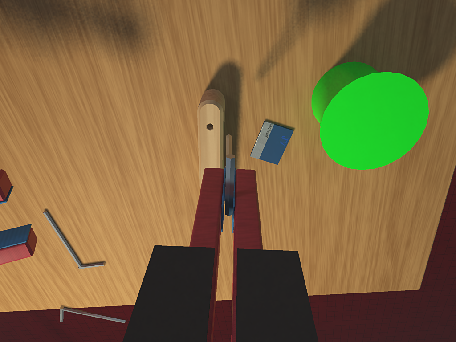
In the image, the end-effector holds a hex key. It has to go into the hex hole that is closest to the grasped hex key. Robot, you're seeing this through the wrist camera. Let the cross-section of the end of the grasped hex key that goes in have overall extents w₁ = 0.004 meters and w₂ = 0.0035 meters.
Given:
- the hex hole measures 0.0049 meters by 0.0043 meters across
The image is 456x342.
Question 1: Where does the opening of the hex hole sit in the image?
(210, 126)

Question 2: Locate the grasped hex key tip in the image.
(228, 137)

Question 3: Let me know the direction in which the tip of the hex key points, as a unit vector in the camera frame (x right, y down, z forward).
[0.00, -0.52, 0.86]

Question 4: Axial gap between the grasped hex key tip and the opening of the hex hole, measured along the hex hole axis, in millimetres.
11.6 mm

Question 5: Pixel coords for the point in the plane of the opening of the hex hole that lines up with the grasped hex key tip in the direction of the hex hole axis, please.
(229, 129)

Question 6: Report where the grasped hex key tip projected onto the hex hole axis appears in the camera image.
(208, 133)

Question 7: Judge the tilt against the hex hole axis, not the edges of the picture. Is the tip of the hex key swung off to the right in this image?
No.

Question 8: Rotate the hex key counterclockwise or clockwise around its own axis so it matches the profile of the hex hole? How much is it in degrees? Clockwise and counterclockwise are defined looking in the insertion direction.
Unclear from this view: probably between 7.0° clockwise and 36.0° counterclockwise. A closer look or another angle would help.

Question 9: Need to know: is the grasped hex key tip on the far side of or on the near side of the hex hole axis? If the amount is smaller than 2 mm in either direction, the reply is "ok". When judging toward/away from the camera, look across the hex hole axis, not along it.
ok
